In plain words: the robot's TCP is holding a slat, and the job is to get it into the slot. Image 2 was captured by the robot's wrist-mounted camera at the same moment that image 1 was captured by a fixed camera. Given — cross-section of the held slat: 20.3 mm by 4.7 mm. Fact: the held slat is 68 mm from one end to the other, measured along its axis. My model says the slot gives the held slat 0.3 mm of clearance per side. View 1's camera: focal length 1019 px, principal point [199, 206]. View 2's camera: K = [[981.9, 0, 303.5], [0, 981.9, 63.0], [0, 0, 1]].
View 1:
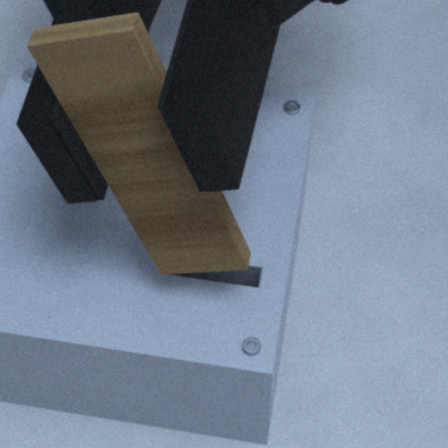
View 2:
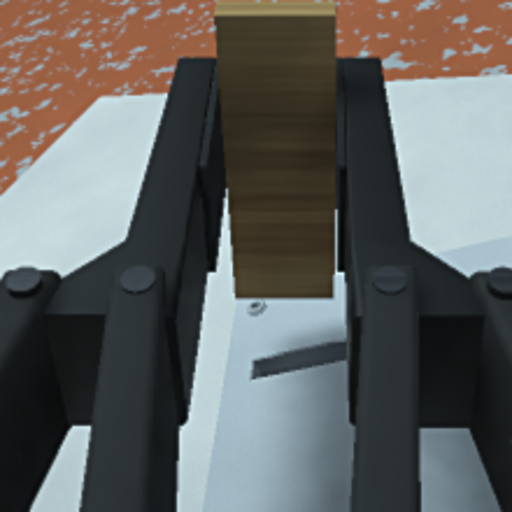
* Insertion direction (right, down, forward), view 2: [0.32, 0.84, 0.44]
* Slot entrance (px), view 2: [299, 358]

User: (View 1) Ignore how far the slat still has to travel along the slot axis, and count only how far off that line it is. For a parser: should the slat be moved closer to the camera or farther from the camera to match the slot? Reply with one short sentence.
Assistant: It should be moved farther from the camera.
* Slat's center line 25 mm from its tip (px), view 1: [166, 190]
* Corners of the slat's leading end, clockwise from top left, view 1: [165, 258], [251, 252], [248, 270], [161, 275]
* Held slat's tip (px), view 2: [284, 290]

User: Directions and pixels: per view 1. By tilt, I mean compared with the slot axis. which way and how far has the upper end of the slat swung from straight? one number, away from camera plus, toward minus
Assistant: +10°

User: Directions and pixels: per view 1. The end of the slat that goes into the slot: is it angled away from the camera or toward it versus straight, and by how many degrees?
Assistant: Toward the camera, 10°
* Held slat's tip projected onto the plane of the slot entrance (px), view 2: [305, 336]
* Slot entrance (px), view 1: [215, 270]
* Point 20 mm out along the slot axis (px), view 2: [267, 287]
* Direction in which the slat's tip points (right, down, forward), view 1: [0.32, 0.64, 0.70]

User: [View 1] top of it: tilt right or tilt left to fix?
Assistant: right

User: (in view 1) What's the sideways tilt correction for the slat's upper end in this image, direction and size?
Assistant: Right, 17°

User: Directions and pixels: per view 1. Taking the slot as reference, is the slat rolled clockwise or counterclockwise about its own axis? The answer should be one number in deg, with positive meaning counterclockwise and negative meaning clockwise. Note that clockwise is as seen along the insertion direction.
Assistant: +1
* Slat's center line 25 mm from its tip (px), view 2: [281, 200]
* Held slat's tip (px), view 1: [205, 264]
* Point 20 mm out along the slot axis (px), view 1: [213, 225]
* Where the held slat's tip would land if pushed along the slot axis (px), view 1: [207, 292]

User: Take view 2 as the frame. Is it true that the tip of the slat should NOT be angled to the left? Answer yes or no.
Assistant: yes
